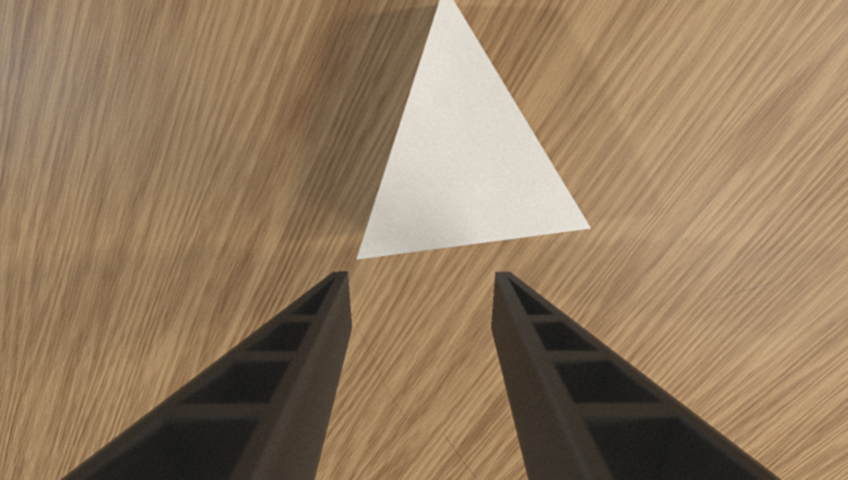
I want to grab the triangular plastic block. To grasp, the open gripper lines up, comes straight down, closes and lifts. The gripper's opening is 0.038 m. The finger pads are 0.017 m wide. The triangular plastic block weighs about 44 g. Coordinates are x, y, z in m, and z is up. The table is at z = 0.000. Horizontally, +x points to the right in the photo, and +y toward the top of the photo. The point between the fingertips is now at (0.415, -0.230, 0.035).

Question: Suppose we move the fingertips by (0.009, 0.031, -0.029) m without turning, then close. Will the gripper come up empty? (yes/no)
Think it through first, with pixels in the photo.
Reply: Open fingertips: (390, 163) and (514, 163)
Their height above the table: 0.006 m
Way in: a finger hits the triangular plastic block at (525, 206).
Answer: yes

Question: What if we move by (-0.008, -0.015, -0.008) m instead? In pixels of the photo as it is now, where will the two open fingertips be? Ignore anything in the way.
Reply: (332, 328) and (459, 328)

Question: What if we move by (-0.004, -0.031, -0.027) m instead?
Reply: (357, 336) and (463, 336)

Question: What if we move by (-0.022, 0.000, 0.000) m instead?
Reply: (266, 300) and (409, 300)

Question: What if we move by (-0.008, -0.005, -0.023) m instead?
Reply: (338, 276) and (455, 276)

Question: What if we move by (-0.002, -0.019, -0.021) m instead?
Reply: (357, 317) and (471, 317)

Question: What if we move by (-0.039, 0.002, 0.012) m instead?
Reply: (175, 320) and (337, 320)
